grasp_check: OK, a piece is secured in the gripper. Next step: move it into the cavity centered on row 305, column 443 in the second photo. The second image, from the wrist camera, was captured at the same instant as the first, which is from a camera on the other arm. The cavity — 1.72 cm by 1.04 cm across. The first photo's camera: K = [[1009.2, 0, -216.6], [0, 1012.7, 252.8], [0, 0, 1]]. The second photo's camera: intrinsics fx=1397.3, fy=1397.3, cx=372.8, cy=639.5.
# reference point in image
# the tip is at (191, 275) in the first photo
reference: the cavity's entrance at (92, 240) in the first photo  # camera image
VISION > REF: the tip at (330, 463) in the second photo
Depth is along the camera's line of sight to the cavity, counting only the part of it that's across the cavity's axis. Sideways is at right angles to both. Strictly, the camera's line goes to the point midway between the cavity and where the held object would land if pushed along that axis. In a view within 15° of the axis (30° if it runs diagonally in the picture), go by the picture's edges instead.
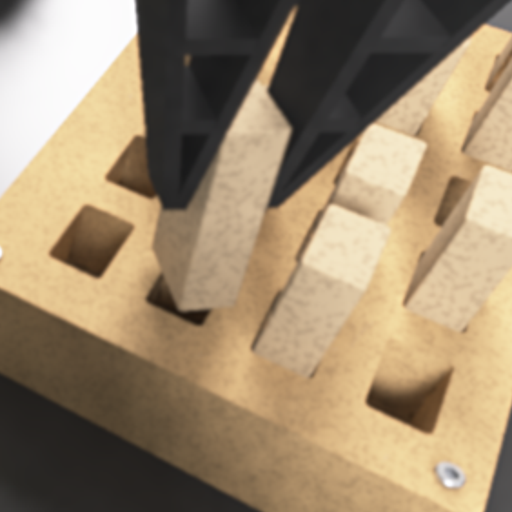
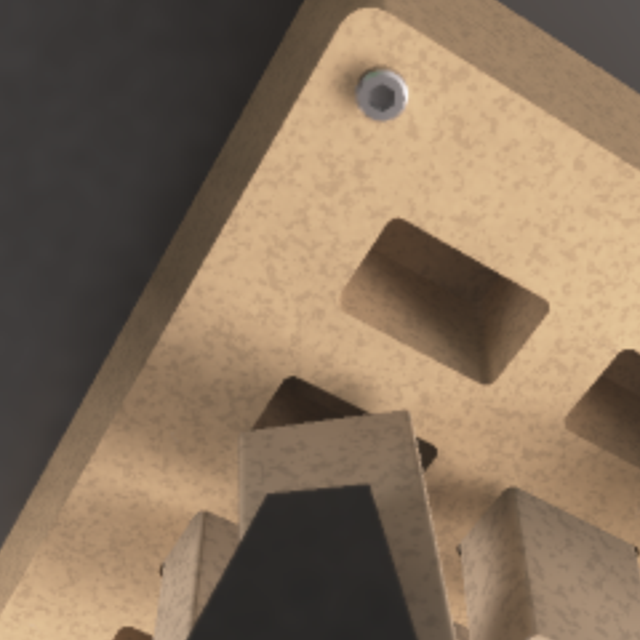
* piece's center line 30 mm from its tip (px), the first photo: (229, 136)
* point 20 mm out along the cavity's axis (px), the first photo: (119, 157)
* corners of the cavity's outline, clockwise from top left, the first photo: (85, 202), (136, 225), (99, 280), (46, 255)
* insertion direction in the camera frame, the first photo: [-0.01, 0.69, 0.73]
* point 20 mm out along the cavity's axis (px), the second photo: (457, 433)
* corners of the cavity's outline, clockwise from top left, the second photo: (393, 213), (555, 304), (489, 389), (332, 306)
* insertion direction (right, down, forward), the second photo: [-0.02, -0.69, 0.73]
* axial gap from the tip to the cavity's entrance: 3 mm
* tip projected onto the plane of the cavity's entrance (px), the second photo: (330, 443)
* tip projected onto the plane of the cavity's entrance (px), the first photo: (186, 287)
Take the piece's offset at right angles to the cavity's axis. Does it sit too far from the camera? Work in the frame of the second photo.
Yes.
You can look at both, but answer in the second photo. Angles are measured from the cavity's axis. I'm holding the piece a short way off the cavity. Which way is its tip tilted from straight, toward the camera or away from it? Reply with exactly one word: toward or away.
away
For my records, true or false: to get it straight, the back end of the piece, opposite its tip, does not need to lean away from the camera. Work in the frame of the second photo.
False
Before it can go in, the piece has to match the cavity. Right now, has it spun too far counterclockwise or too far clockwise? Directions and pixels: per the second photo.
counterclockwise
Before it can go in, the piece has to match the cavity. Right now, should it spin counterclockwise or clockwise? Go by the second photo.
clockwise
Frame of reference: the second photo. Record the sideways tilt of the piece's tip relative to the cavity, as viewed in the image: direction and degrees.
Left, 3°
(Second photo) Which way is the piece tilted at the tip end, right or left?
Left
